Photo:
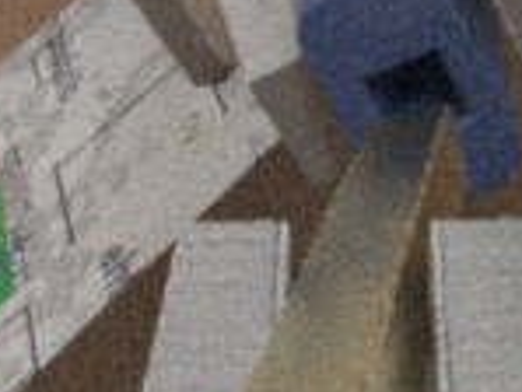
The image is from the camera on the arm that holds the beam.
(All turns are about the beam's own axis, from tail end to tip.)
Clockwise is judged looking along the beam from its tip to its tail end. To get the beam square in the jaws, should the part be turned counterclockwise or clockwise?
counterclockwise
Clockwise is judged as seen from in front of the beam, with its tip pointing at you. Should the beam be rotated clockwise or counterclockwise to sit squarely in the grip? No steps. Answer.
counterclockwise
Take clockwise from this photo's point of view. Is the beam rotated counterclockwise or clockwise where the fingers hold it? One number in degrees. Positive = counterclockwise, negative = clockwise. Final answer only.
14
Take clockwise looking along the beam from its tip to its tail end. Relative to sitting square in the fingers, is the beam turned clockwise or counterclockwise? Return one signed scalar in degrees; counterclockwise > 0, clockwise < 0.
-14
